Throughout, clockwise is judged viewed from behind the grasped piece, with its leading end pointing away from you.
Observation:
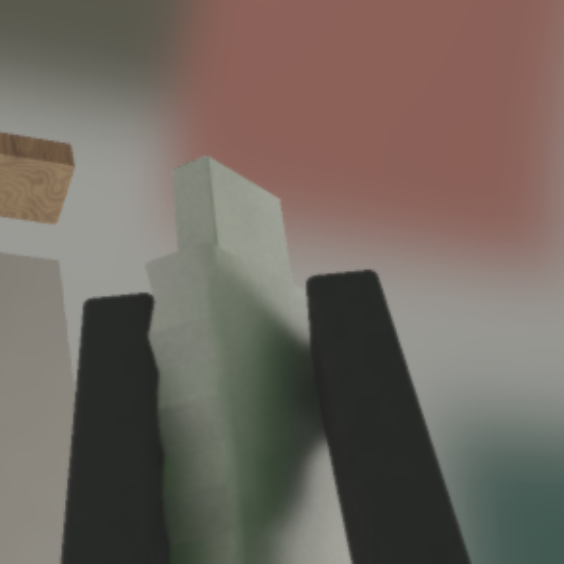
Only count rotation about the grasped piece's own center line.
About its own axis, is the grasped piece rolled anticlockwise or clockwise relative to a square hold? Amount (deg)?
anticlockwise, 31.0°

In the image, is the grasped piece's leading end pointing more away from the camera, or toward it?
away

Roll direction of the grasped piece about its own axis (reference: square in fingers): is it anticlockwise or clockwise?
anticlockwise
